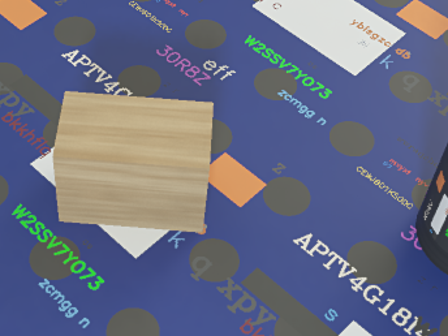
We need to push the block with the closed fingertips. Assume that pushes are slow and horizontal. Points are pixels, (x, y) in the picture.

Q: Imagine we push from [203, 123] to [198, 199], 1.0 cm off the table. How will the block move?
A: It slides, and turns clockwise by about 20° (seen from above).
